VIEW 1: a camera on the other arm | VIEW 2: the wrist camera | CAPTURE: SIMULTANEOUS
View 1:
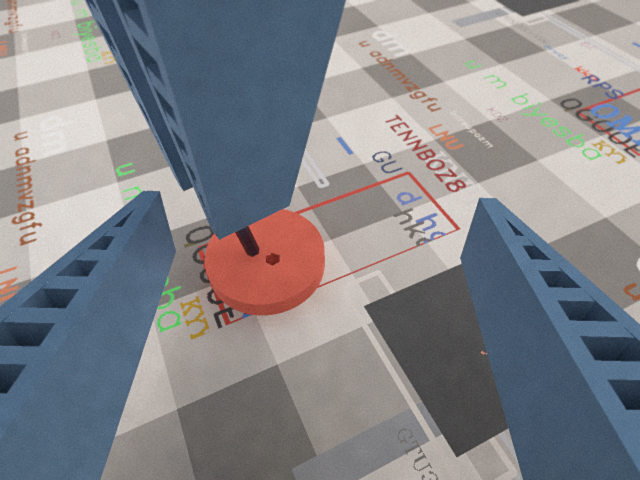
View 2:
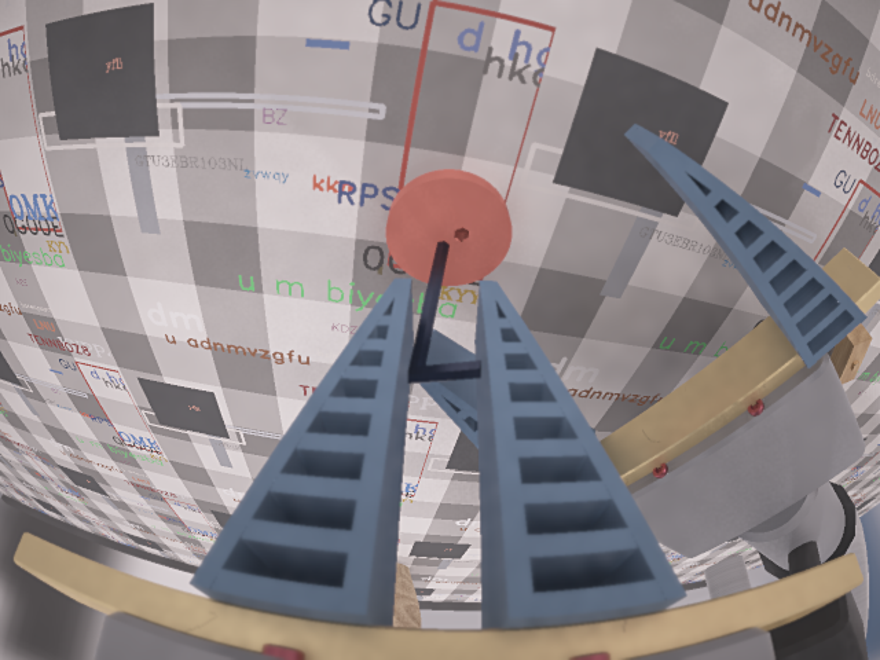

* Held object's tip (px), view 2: (443, 245)
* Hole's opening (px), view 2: (461, 234)
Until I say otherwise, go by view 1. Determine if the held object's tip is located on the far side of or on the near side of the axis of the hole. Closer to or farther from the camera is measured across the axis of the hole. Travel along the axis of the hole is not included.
Far side
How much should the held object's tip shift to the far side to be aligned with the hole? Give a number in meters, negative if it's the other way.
-0.003
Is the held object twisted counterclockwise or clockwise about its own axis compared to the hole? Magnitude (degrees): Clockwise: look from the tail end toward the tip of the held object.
7.3° clockwise
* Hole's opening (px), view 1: (272, 258)
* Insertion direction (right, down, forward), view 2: [0.00, -0.68, 0.73]
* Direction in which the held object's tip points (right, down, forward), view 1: [0.22, 0.63, 0.75]
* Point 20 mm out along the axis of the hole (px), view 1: (264, 210)
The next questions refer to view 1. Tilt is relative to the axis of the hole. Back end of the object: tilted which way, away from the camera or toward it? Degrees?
Away from the camera, 4.5°
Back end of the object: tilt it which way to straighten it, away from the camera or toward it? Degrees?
Toward the camera, 4.5°
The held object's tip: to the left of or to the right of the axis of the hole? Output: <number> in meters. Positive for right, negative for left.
-0.005
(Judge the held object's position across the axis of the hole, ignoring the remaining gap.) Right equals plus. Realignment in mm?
5 mm
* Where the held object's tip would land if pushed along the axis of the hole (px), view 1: (253, 253)
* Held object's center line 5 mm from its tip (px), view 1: (247, 240)
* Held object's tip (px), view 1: (253, 252)
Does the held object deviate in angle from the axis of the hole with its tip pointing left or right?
Right
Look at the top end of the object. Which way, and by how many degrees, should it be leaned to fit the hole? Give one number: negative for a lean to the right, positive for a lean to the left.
-10.4°
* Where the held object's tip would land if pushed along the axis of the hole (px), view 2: (443, 244)
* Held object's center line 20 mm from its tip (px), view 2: (431, 299)
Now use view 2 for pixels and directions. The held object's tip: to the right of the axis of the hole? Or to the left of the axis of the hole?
Left
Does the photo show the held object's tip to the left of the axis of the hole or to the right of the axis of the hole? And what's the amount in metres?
0.005 m left
